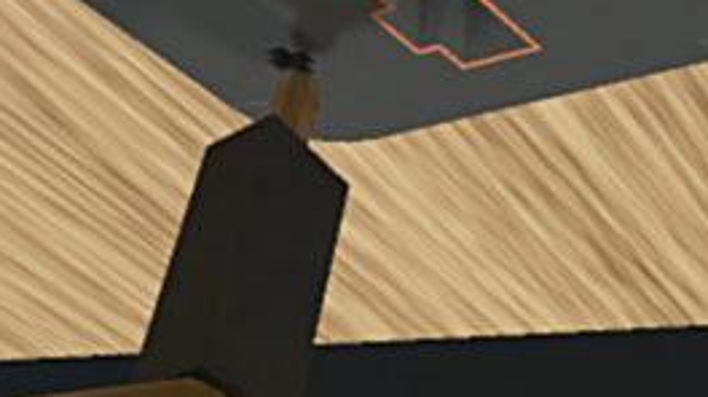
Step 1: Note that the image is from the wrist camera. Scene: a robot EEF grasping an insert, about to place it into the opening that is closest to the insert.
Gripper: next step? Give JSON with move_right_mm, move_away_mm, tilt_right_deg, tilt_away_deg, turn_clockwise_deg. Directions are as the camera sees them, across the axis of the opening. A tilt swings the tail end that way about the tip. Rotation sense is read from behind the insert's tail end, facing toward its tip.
{"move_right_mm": -1.3, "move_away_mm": 1.5, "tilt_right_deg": 1, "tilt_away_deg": 16, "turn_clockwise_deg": 2}
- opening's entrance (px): x=291, y=62
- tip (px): x=302, y=79
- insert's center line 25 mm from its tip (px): x=236, y=317
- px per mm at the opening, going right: 11.8
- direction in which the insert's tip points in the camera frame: [0.12, -0.64, 0.76]
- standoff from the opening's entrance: 2 mm
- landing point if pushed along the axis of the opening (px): x=307, y=57
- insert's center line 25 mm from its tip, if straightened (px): x=229, y=361
